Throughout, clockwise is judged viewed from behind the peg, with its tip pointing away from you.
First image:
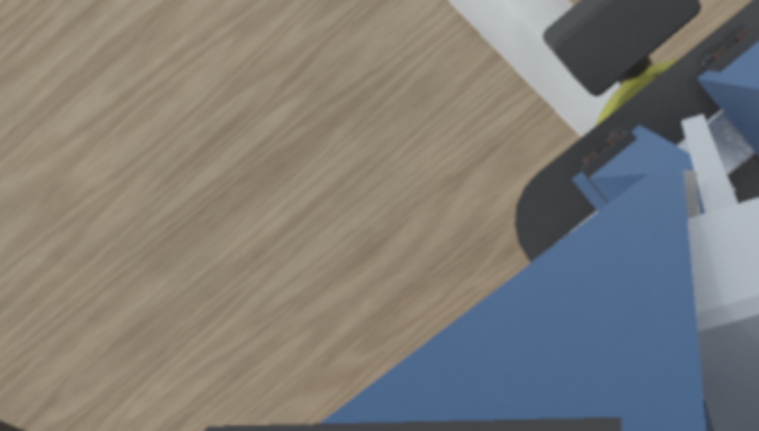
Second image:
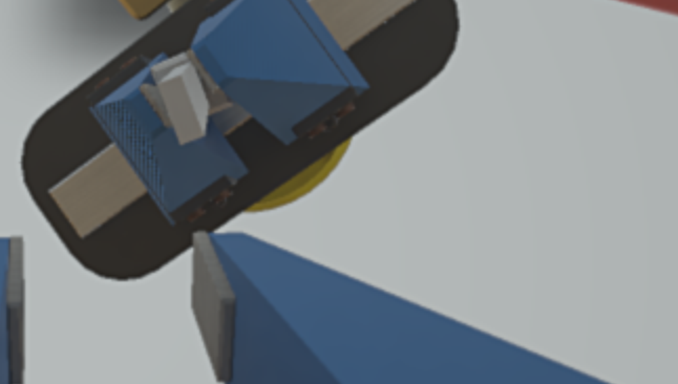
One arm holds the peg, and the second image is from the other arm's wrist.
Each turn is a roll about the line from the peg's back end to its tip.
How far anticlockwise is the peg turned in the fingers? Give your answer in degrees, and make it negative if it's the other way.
15
